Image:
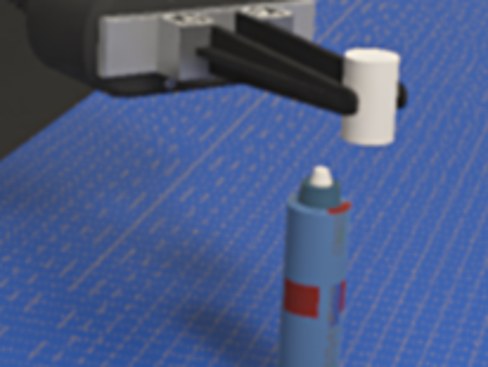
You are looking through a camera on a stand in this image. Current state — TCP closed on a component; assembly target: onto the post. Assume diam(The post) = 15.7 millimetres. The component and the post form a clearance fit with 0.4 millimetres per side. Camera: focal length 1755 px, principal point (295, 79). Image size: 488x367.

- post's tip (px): (321, 169)
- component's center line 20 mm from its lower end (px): (370, 84)
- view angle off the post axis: 71°
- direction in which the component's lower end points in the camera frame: [-0.05, 0.97, 0.24]
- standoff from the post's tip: 0.90 cm
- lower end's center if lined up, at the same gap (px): (323, 145)
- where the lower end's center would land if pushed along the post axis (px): (364, 161)
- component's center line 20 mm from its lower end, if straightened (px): (370, 84)

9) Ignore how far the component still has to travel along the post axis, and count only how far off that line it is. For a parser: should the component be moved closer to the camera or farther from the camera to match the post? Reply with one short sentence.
It should be moved closer to the camera.

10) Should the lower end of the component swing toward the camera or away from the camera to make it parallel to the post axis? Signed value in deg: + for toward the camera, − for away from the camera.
-1
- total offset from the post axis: 1.94 cm
